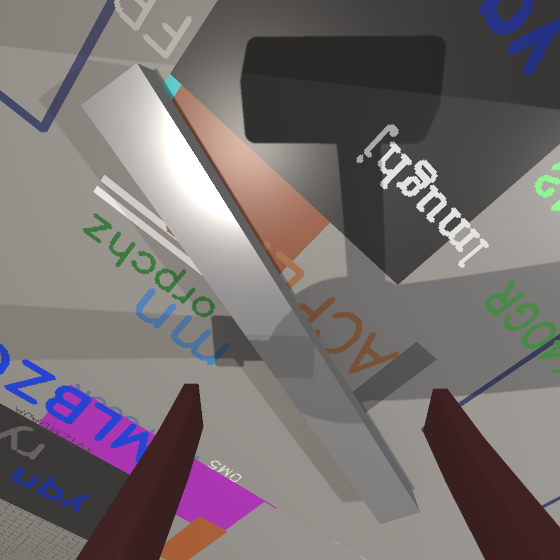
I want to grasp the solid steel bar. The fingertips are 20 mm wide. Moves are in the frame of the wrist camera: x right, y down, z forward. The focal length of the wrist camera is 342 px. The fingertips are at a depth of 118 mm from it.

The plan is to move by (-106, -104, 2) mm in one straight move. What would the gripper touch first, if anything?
The solid steel bar
